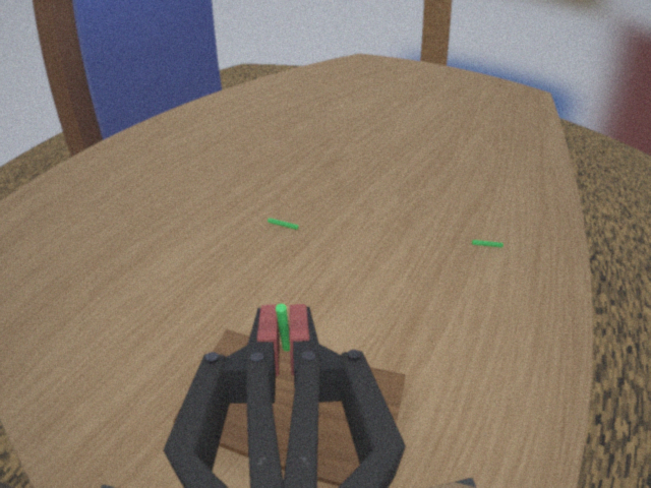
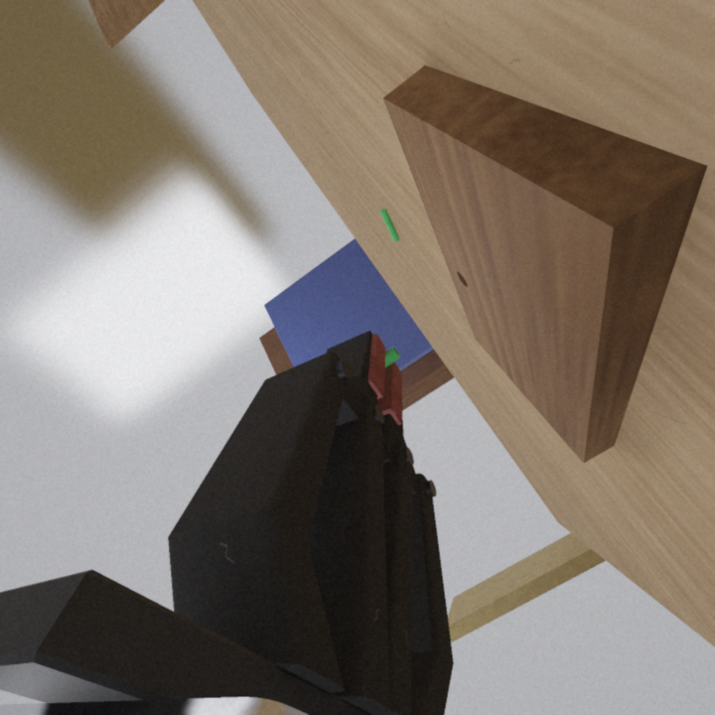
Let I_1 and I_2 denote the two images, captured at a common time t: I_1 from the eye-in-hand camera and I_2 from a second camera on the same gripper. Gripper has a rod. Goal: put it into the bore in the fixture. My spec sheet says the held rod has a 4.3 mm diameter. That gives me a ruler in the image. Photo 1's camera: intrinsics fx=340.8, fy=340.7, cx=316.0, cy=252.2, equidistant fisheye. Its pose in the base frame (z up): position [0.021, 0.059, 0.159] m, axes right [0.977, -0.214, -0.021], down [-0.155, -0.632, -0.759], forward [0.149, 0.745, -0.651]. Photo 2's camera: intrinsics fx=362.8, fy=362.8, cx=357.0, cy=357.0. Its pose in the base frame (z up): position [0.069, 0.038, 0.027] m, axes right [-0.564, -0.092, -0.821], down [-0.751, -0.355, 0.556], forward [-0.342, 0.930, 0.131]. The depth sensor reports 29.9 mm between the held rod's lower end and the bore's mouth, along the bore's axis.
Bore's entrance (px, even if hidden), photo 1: (300, 366)
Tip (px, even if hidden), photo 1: (286, 348)
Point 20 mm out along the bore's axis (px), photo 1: (298, 346)
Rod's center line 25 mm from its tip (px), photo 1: (281, 312)
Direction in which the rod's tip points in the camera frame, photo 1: [0.02, 0.76, 0.65]
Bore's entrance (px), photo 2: (462, 279)
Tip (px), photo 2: (397, 351)
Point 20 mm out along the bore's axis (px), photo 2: (409, 314)
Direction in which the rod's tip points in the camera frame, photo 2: [0.82, -0.55, -0.13]
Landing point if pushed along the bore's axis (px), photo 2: (478, 297)
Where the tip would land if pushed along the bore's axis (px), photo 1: (292, 379)
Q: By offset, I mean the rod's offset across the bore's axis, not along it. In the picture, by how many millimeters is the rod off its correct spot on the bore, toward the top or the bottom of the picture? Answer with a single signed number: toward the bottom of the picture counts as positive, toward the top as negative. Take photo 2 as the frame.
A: +7.7 mm
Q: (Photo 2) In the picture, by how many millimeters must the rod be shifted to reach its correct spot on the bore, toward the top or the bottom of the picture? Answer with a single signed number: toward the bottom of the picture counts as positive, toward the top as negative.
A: -7.7 mm
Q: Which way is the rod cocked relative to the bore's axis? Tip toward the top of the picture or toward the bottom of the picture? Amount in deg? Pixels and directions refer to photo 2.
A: 0 deg
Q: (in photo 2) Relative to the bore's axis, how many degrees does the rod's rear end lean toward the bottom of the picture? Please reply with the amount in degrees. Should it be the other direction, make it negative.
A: 0
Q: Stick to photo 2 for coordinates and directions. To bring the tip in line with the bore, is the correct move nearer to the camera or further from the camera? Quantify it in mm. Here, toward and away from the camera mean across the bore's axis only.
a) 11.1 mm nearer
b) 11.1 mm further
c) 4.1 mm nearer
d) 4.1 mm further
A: d
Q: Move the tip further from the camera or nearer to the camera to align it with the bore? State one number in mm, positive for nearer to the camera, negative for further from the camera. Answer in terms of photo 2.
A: -4.1
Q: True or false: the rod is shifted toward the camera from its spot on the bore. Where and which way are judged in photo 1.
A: True
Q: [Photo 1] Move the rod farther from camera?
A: Yes
